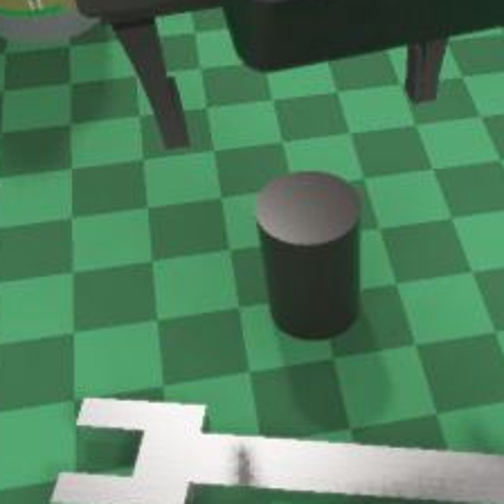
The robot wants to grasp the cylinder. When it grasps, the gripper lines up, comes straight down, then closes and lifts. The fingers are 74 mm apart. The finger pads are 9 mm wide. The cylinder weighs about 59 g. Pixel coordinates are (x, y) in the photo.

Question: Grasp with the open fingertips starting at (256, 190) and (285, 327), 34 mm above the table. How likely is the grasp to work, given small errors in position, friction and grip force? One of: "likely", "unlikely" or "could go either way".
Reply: could go either way
